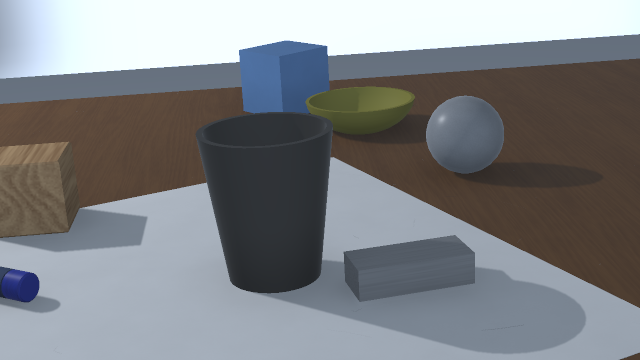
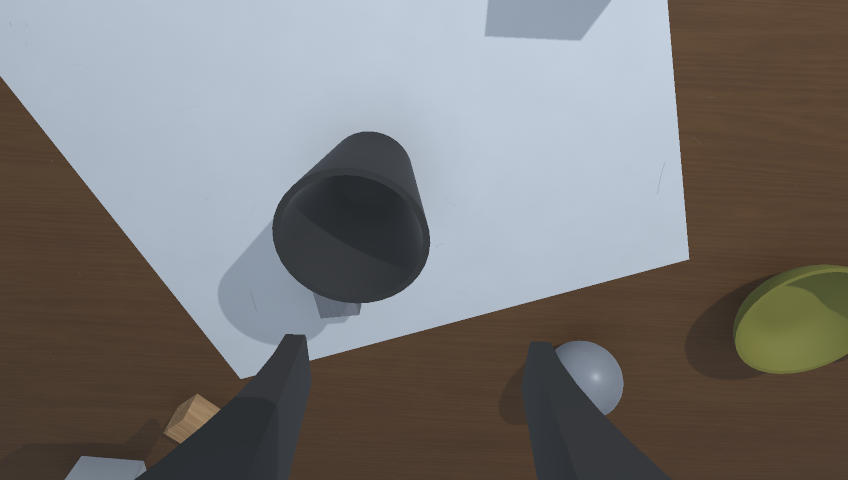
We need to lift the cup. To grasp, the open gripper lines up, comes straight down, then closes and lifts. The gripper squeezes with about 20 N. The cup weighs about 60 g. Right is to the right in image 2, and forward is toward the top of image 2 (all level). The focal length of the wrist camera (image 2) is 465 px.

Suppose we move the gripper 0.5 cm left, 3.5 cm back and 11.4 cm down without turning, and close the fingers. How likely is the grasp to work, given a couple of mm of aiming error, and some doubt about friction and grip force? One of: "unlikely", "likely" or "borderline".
borderline

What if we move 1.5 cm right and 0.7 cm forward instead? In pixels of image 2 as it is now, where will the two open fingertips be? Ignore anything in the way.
[371, 335] and [595, 342]

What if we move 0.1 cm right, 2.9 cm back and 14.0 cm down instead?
[377, 201] and [472, 204]
